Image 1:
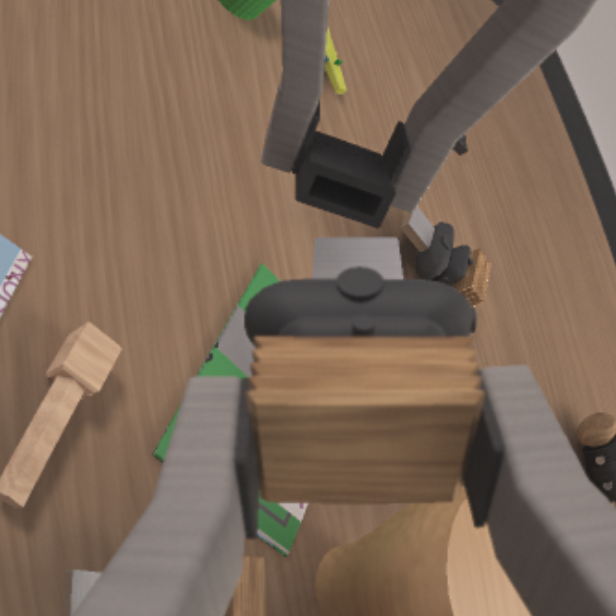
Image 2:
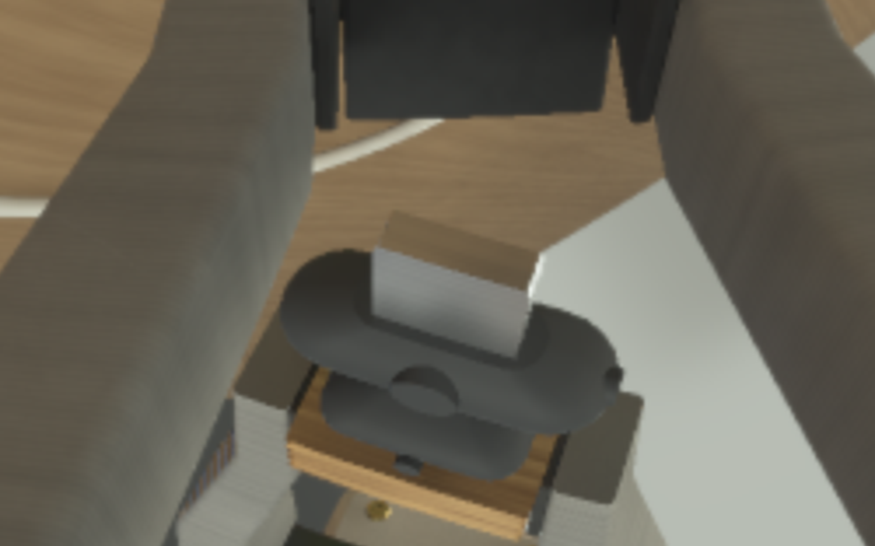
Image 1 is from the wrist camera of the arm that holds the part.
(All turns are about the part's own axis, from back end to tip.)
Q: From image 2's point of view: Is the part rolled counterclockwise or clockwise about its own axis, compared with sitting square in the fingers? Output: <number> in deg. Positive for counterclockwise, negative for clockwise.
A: 0
